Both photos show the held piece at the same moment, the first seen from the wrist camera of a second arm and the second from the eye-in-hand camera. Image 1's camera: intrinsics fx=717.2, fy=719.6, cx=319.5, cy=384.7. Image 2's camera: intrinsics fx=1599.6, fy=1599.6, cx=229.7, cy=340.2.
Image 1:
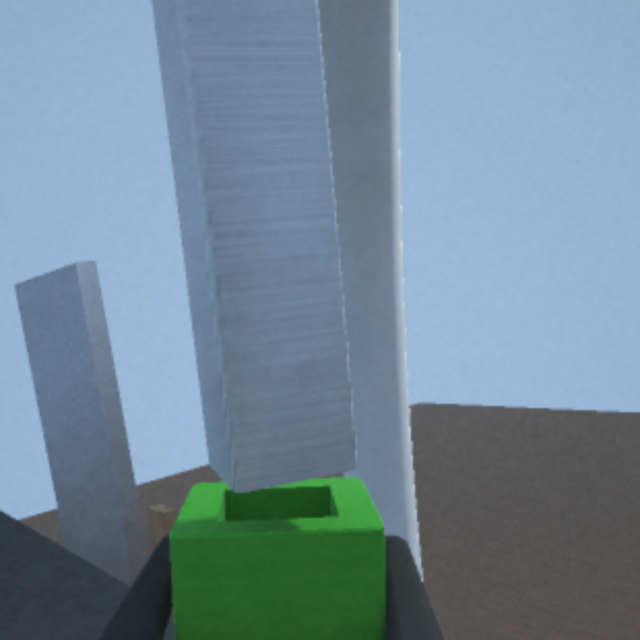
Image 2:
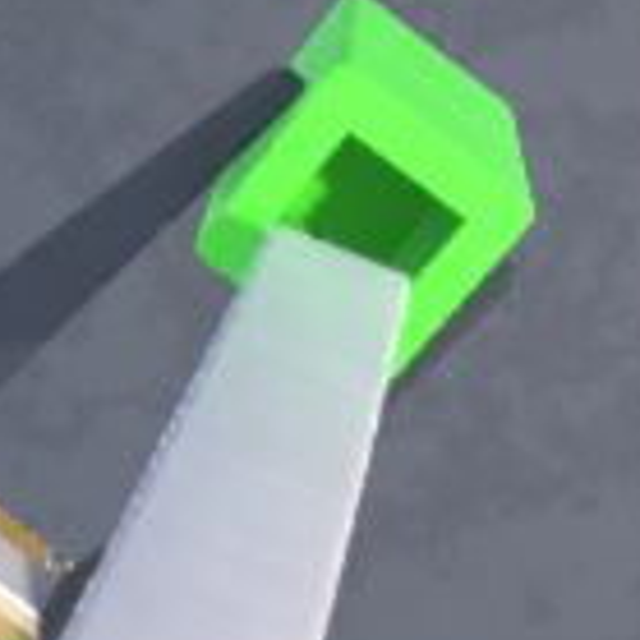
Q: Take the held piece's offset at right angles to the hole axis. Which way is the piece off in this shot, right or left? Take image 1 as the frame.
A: It's off to the right.

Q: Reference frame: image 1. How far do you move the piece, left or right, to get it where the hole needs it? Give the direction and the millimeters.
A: 1 mm left

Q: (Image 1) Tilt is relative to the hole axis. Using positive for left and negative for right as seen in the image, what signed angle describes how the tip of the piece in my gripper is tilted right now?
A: -4°

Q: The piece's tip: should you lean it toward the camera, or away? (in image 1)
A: toward

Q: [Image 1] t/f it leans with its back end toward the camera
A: true

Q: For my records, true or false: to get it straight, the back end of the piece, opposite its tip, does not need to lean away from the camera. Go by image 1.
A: False

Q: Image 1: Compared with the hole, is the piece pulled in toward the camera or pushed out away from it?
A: Pulled in

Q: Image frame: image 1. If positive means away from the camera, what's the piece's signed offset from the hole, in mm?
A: -10 mm
